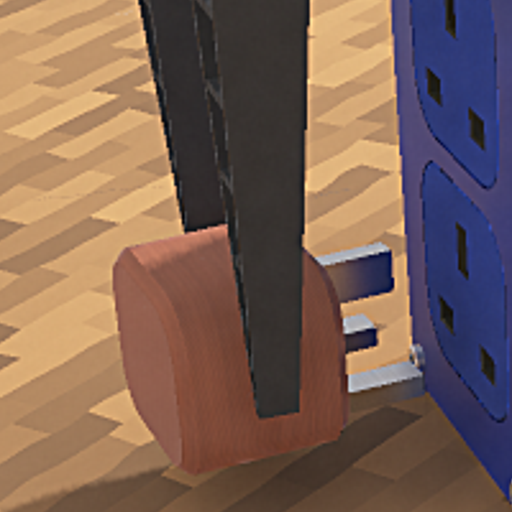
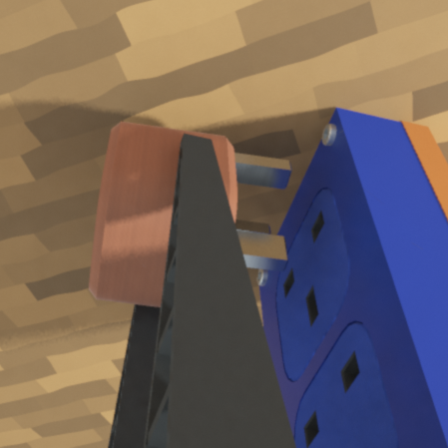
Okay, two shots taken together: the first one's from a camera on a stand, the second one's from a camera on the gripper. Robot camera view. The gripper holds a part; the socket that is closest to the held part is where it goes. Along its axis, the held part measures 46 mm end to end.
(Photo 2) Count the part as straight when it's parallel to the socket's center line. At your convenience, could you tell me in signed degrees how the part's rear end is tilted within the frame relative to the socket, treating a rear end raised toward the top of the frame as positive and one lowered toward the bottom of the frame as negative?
-4°
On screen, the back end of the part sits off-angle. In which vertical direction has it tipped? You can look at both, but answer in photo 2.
Down
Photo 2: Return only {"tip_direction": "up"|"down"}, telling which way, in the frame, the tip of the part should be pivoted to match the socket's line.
{"tip_direction": "down"}
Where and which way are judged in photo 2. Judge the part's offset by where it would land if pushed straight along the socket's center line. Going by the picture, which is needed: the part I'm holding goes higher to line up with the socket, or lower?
lower
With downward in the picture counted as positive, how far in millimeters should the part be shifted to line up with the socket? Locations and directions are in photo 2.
+11 mm
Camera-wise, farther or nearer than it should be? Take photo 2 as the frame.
Nearer
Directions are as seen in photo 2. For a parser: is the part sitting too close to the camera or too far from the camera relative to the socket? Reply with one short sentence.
It is too close to the camera.
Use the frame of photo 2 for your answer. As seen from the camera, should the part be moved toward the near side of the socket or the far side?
far
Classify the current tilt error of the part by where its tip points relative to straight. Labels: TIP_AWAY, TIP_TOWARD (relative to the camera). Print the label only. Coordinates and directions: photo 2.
TIP_TOWARD
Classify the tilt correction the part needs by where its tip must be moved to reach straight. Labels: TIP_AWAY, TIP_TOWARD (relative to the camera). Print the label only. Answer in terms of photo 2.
TIP_AWAY
